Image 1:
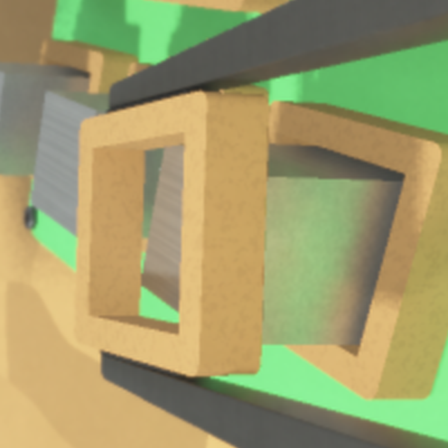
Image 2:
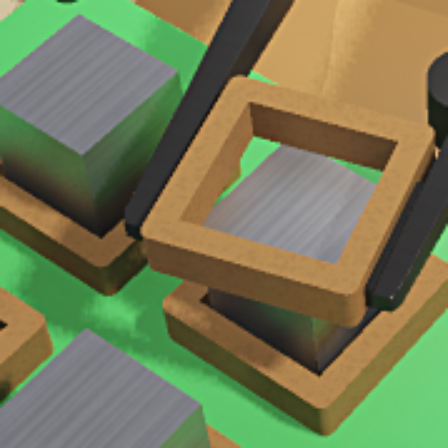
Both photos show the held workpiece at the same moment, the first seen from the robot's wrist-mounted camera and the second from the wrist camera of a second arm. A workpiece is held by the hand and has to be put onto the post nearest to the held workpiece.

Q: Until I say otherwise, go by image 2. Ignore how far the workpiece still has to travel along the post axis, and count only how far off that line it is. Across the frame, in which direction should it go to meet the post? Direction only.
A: right

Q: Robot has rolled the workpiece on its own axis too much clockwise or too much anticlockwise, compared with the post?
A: anticlockwise

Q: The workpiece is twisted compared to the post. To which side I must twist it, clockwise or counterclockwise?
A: Clockwise

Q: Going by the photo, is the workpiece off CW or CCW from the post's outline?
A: It's off 17° CCW.
